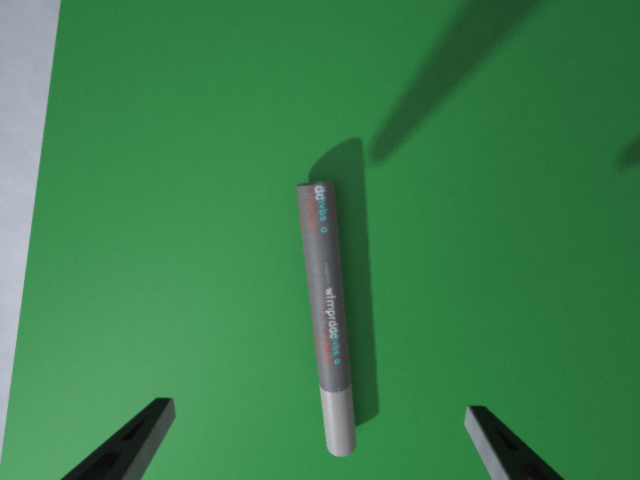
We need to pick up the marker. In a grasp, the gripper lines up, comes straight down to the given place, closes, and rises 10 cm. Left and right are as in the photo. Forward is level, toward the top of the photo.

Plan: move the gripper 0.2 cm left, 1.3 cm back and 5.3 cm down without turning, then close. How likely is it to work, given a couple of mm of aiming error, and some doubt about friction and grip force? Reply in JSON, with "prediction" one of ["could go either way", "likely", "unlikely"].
{"prediction": "could go either way"}

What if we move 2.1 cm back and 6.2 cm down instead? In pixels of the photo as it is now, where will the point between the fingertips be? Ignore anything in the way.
[321, 348]
